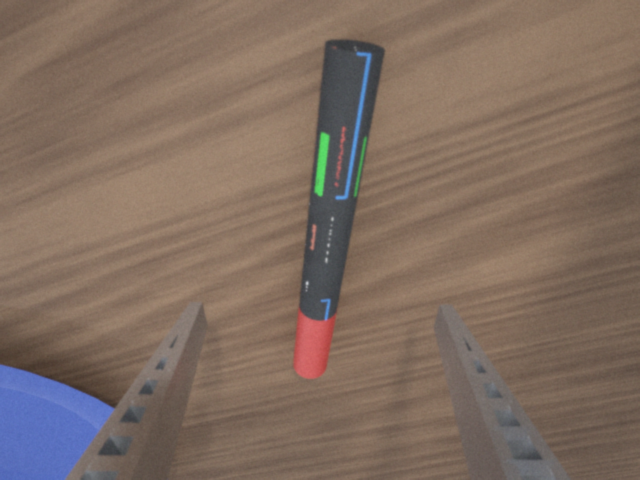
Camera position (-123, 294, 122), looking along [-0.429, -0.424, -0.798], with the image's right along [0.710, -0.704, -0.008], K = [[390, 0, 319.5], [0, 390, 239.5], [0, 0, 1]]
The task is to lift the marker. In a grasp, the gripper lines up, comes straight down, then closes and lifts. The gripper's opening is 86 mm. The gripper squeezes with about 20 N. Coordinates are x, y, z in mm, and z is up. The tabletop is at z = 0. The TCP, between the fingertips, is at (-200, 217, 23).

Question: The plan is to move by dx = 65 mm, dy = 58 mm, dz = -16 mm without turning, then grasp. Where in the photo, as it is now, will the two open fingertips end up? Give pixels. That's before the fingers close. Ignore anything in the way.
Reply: (182, 49) and (501, 51)

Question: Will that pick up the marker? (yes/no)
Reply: yes

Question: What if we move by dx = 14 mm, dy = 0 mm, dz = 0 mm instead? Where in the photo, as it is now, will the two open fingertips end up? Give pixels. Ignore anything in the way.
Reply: (228, 295) and (469, 297)

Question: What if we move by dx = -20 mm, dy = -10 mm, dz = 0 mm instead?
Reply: (198, 349) and (410, 351)

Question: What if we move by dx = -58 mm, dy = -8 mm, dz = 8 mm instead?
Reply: (138, 400) and (338, 402)

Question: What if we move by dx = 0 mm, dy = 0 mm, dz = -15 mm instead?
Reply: (214, 285) and (427, 287)
